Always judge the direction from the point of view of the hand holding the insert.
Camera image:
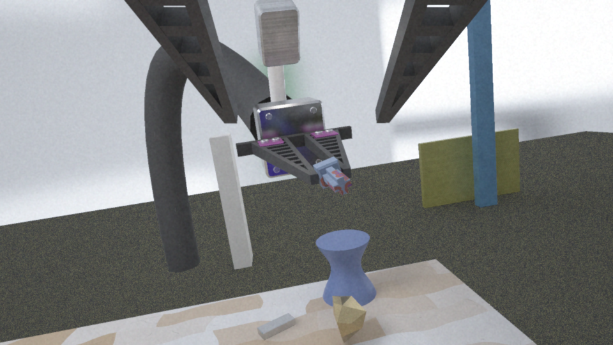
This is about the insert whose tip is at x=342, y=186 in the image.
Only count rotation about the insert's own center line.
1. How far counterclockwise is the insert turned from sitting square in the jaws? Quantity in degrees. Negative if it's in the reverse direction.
-13
